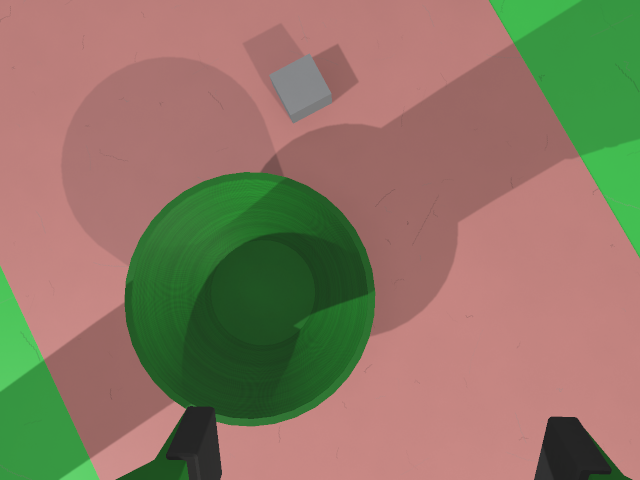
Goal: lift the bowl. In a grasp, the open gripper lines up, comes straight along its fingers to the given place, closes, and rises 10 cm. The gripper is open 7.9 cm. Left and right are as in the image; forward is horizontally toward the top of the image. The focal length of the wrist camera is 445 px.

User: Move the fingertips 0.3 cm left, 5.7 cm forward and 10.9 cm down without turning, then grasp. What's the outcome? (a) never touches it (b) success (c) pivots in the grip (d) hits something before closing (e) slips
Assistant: c

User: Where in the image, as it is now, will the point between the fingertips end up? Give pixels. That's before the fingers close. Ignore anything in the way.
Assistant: (351, 242)

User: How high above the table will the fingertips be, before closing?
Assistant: 3.4 cm
